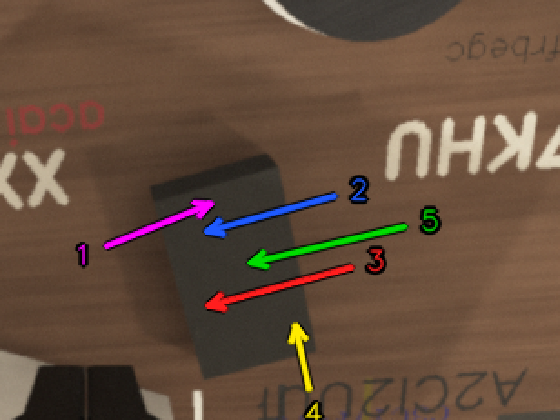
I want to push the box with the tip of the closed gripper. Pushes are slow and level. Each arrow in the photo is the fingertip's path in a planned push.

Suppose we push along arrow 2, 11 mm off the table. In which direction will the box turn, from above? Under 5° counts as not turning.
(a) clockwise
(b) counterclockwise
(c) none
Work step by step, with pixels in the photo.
The push goes from (334, 196) to (207, 231).
In the photo, it goes mostly left.
The center of mass is at (234, 269).
The push's line passes above the center of mass.
Pushing left, above the center of mass, turns it counterclockwise.
Answer: b
